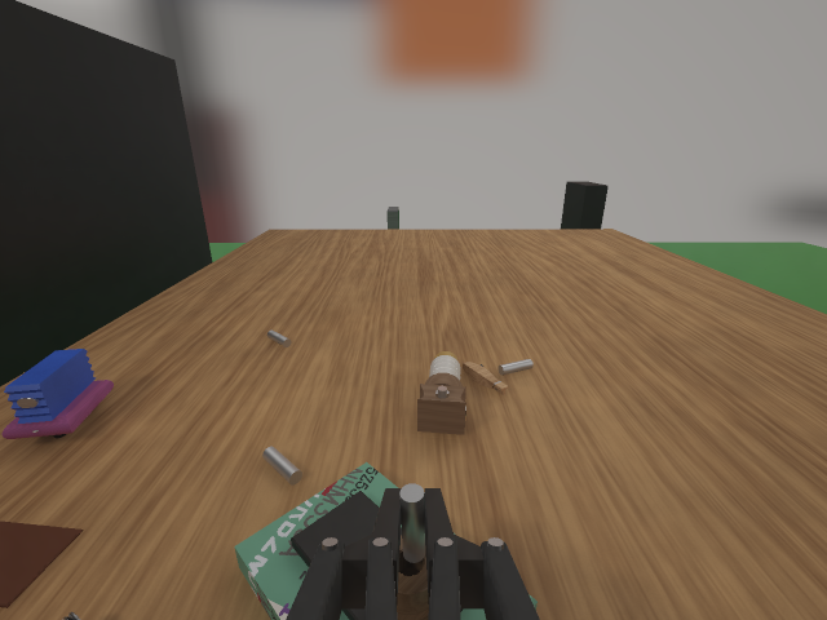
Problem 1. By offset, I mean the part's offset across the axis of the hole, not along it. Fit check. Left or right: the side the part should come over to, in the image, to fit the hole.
Left
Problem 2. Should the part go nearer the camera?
Yes
